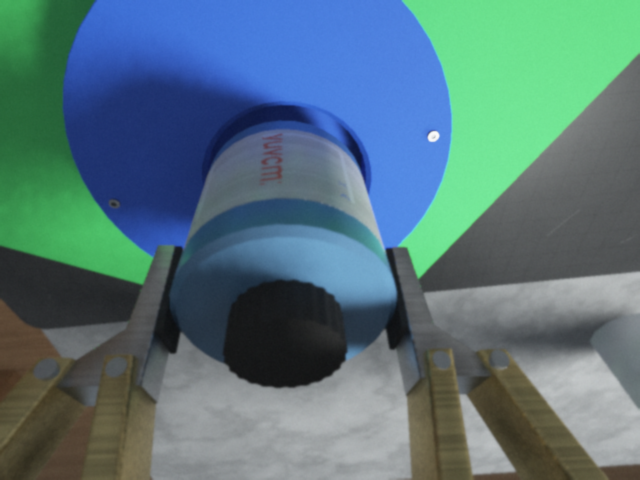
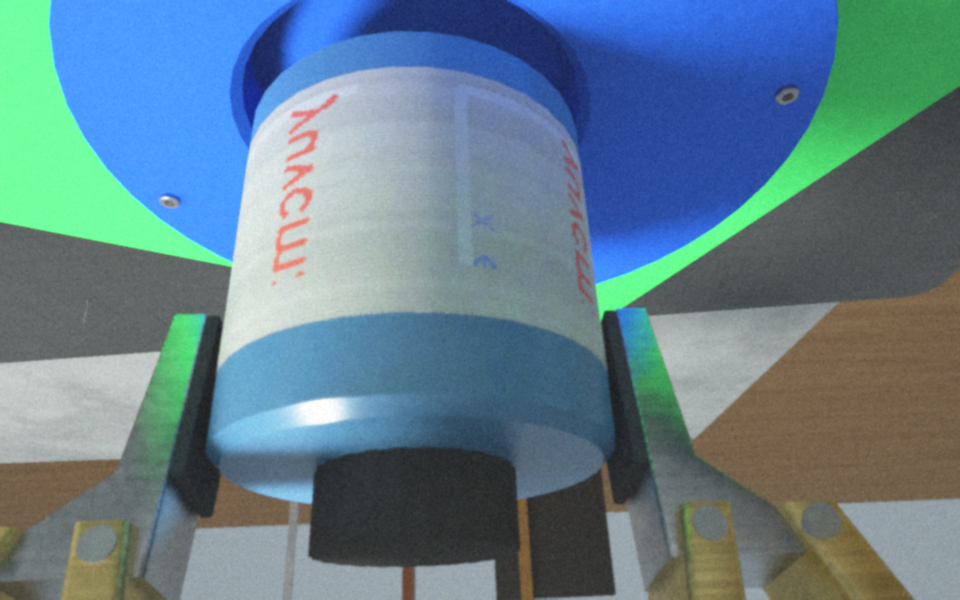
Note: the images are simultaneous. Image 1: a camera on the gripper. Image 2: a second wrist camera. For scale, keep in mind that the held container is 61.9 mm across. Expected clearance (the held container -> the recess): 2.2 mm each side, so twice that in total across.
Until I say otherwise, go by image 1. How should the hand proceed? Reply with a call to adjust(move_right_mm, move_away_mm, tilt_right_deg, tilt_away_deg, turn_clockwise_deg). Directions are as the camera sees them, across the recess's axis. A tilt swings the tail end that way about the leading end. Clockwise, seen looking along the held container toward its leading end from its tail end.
adjust(0.7, 0.2, 0, 0, 0)
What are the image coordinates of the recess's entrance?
(288, 185)
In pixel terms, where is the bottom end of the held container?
(286, 192)
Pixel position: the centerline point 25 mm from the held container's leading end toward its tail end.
(286, 230)
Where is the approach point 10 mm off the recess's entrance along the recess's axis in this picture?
(288, 198)
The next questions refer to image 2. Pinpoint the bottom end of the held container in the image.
(417, 150)
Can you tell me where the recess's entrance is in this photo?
(414, 126)
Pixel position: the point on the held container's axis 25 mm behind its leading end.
(417, 259)
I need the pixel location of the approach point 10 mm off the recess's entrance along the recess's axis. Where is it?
(414, 166)
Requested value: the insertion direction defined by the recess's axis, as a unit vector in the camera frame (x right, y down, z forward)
[-0.04, -0.89, 0.46]
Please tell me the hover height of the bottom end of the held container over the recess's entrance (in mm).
5.8
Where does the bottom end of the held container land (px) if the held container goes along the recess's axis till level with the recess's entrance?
(417, 127)
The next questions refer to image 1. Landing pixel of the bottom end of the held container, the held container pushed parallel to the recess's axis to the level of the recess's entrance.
(286, 185)
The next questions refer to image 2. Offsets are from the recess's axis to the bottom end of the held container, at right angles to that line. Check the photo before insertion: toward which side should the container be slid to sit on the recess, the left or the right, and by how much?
The left, 0.7 mm
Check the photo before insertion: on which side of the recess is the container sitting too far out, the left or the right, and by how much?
The right, 0.7 mm
